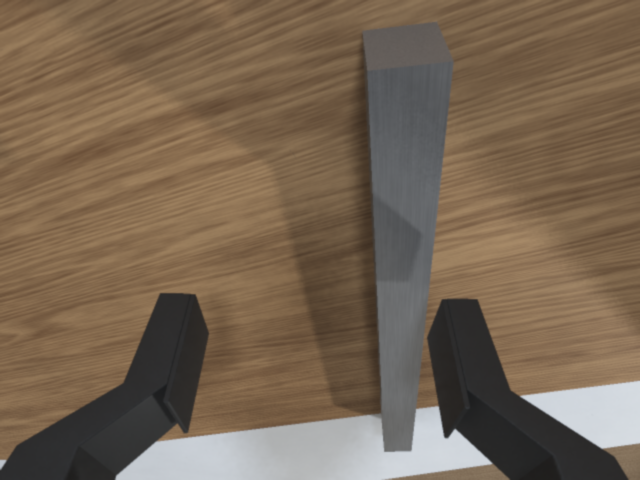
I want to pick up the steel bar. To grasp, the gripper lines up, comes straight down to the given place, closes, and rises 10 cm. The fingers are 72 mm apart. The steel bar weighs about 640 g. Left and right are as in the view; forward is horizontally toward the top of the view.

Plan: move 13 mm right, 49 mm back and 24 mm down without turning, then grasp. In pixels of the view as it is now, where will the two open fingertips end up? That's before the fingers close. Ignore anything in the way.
(267, 328) and (433, 331)

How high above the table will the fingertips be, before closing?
6 mm

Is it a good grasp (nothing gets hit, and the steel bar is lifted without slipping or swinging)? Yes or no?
Yes

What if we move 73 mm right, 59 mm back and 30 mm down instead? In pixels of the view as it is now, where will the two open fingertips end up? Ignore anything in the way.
(400, 329) and (557, 333)
